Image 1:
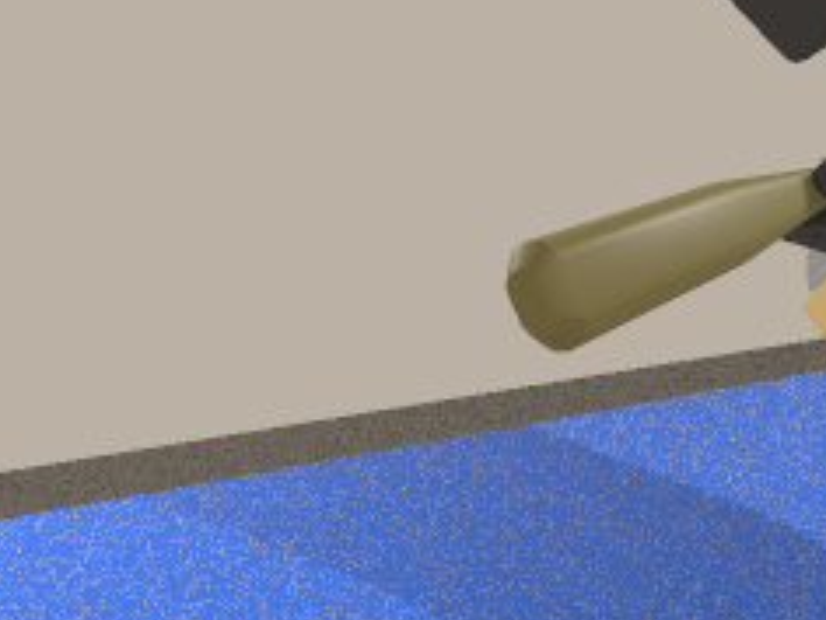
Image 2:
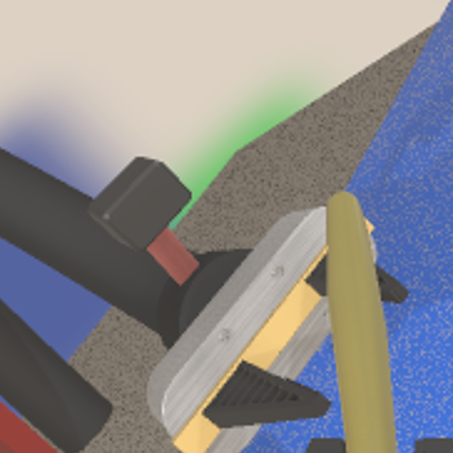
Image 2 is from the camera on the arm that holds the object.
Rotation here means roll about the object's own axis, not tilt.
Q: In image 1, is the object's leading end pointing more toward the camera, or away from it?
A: Toward
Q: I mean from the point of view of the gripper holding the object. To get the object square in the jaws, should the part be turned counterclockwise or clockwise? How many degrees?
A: 19° clockwise
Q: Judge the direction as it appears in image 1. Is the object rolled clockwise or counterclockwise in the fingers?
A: Clockwise
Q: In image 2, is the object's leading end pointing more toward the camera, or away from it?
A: Away
